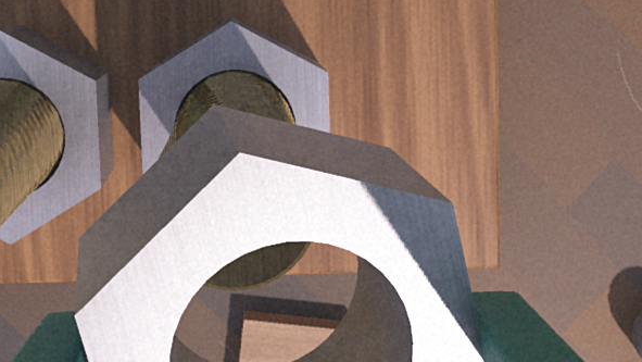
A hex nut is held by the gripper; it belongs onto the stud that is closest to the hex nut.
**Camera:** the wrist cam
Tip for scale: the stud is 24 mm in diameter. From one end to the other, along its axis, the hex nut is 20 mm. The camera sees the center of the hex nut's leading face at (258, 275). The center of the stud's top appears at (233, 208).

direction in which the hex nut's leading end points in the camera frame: [-0.14, -0.17, 0.98]
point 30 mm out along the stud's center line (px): (232, 283)
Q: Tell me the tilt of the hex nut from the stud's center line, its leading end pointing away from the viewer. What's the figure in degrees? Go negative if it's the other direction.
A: -6
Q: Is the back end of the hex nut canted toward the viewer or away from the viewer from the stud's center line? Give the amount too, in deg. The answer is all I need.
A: away, 6°
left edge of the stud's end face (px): (153, 210)
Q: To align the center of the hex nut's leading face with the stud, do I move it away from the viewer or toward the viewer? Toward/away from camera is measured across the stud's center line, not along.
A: toward
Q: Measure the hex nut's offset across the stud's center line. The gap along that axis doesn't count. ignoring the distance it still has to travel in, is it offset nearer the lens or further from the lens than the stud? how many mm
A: further from the lens, 5.1 mm
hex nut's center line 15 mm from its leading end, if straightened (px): (261, 321)
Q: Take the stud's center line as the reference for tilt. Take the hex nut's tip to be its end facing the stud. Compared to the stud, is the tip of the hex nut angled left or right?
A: Left.
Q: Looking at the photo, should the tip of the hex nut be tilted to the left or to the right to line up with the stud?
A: To the right.
